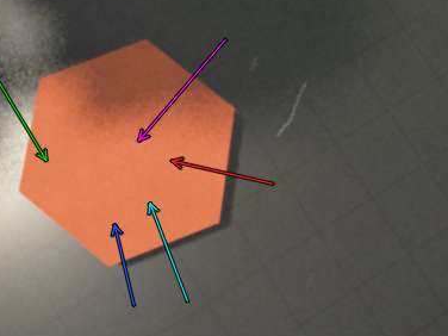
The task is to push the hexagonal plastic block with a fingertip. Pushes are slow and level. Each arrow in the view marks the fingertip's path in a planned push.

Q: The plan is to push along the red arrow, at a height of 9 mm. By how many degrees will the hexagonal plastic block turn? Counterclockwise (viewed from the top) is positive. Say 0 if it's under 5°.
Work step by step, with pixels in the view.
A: The push goes from (272, 183) to (172, 161).
In the view, it goes mostly left.
The center of mass is at (129, 151).
The push's line passes through the center of mass.
Pushing left, through the center of mass, slides it with almost no turn.
Answer: 0
